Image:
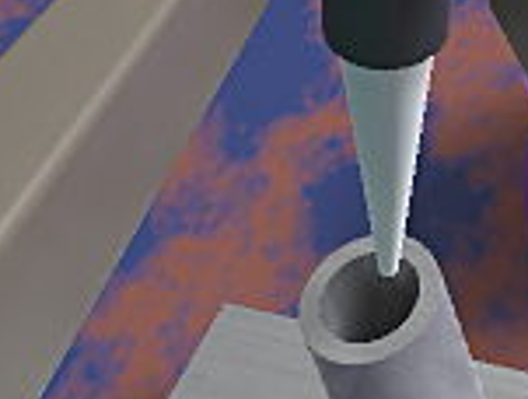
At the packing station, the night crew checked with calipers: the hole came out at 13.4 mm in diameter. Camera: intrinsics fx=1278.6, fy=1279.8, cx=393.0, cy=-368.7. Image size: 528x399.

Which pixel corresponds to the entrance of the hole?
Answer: (369,295)
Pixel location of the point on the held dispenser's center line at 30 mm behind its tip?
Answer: (386,80)
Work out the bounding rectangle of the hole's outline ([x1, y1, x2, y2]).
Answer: [319, 251, 420, 343]
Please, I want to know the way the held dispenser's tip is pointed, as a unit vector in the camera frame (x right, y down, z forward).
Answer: [0.01, 0.93, 0.37]
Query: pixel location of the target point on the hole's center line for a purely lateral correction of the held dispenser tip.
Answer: (361,274)
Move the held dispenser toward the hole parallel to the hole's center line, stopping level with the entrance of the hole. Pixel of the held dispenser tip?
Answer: (396,291)
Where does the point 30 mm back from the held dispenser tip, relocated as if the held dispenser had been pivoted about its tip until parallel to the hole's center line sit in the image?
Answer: (319,87)
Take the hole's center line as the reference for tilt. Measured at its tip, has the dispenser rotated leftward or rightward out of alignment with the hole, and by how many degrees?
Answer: Leftward, 14°
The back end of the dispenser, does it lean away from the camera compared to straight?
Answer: No
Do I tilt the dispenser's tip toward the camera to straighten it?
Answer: Yes.
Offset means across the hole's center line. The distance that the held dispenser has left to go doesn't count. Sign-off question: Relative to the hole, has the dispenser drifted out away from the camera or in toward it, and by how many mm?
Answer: In toward the camera, 1.2 mm
